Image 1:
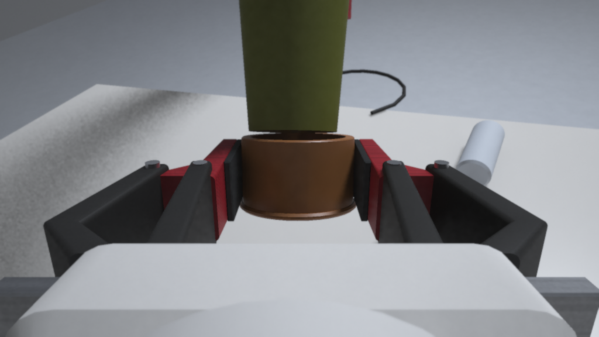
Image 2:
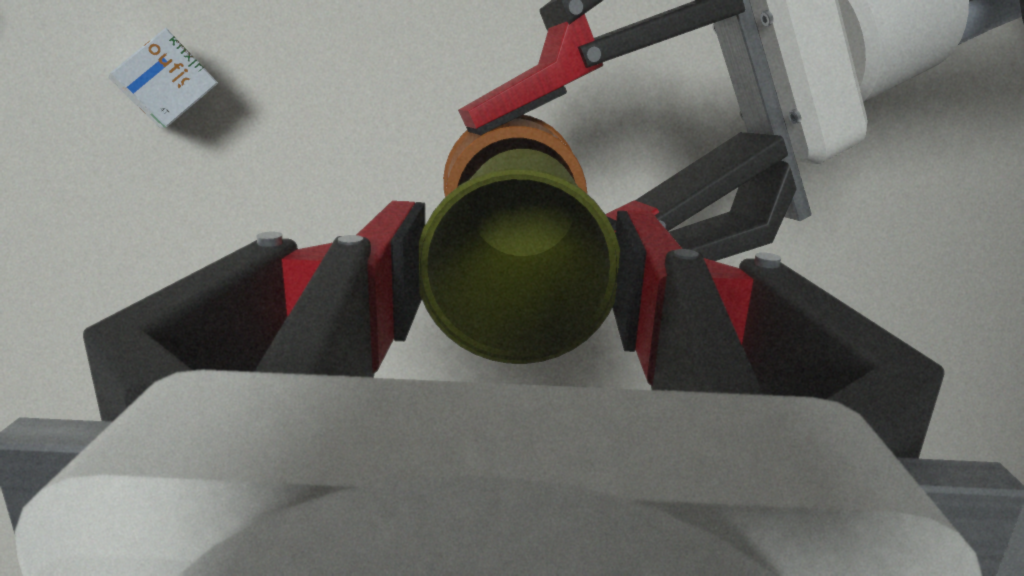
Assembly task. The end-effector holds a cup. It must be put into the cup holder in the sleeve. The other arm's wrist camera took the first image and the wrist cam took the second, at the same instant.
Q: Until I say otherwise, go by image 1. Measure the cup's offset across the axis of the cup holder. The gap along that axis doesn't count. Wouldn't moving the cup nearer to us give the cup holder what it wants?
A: No
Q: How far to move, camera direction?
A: 0.9 mm away from the camera.
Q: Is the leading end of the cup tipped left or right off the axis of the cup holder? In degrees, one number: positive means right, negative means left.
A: -1
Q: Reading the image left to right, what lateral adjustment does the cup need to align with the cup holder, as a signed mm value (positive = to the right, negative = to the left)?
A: +2.1 mm
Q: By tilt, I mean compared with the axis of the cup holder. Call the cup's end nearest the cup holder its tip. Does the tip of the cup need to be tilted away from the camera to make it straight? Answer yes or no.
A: yes
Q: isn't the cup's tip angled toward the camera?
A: yes
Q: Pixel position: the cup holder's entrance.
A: (298, 136)
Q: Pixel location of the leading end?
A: (293, 131)
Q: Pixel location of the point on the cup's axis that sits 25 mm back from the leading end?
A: (293, 69)
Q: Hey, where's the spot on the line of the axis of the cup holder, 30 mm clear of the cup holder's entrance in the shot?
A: (297, 61)
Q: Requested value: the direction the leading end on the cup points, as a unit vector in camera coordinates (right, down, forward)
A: [-0.01, 1.00, 0.06]
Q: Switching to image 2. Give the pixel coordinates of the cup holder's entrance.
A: (517, 199)
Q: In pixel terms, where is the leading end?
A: (522, 205)
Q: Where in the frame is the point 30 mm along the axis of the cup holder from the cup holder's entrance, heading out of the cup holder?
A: (524, 221)
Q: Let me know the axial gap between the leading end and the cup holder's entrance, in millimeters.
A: 1.9
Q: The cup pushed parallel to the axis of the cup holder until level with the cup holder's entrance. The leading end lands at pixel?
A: (522, 203)
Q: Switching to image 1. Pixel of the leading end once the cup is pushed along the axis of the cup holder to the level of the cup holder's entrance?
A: (293, 136)
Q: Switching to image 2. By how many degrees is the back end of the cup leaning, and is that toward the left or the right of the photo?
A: 6°, toward the left.
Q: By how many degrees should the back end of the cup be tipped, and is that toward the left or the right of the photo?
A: 6°, toward the right.
